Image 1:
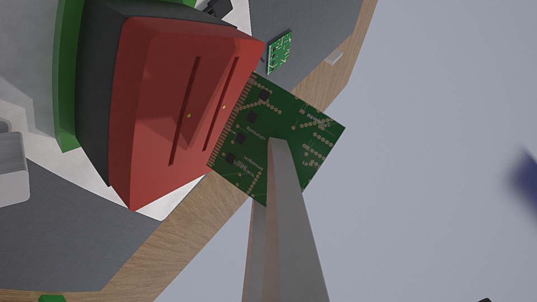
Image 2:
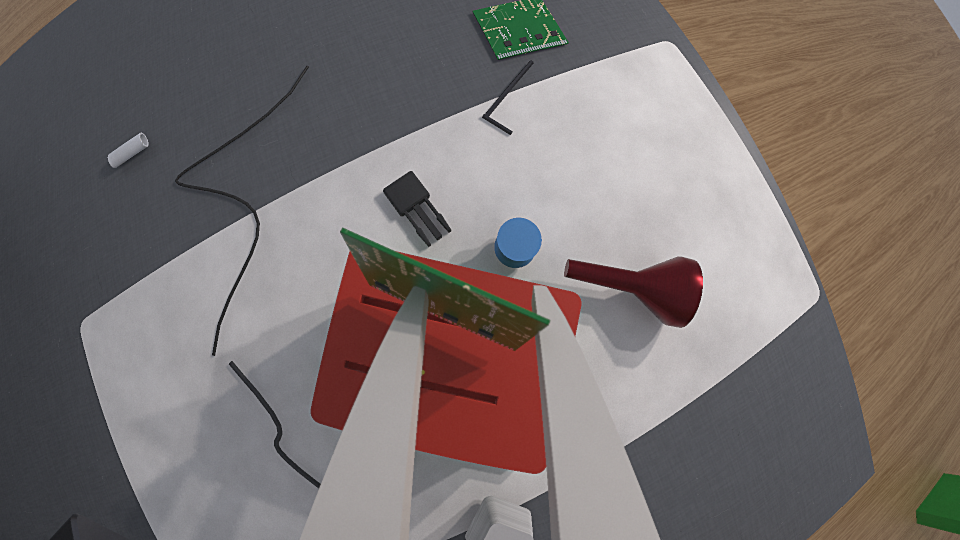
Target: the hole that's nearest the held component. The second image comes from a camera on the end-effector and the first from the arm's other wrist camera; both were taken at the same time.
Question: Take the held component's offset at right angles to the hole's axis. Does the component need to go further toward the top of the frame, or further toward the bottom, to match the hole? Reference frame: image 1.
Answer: Further toward the top
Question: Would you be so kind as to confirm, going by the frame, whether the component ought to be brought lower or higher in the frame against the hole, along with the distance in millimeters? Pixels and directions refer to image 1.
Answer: Higher, 2.7 mm
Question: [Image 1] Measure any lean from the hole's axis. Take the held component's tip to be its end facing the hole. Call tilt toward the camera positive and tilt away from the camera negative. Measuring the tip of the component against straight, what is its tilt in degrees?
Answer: +6°
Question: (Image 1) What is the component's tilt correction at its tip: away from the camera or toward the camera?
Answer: The tip needs 6° away from the camera.
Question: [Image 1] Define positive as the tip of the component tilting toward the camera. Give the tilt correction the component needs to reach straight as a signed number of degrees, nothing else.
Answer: -6
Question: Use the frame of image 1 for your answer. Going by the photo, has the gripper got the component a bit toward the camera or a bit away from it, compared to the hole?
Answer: A bit away from the camera, 1.7 mm.
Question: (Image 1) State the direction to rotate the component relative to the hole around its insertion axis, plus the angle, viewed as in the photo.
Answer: counterclockwise, 11°
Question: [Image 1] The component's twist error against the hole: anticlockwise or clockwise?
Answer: The twist error is clockwise.
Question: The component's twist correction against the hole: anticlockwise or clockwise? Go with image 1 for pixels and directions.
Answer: The twist correction is anticlockwise.
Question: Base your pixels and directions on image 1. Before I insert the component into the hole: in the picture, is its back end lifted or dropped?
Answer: Lifted
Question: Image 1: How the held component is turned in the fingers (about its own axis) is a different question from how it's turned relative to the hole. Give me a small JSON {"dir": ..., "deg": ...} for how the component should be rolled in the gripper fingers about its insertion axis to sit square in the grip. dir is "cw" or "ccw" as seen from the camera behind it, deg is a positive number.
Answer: {"dir": "ccw", "deg": 23}
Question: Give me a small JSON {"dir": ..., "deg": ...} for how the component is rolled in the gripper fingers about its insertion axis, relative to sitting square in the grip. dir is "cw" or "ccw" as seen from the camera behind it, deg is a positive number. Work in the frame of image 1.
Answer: {"dir": "cw", "deg": 23}
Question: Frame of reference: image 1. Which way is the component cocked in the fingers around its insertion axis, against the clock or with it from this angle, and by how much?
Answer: With the clock, 23°
